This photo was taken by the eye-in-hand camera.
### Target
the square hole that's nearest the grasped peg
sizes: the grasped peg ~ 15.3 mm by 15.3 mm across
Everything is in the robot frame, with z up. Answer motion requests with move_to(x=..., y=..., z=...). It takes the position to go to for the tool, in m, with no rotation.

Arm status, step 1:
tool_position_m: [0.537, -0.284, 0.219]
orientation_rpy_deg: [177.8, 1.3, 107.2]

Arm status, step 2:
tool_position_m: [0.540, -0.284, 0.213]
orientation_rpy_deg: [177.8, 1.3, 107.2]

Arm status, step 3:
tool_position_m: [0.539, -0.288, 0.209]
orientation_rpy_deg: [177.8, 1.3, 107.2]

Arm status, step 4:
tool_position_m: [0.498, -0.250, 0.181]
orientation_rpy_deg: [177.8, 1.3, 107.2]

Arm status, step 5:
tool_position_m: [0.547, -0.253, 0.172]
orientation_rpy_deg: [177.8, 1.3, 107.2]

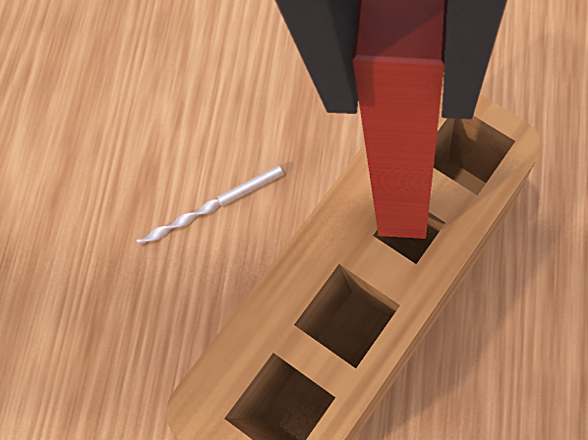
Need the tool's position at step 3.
[0.539, -0.288, 0.209]
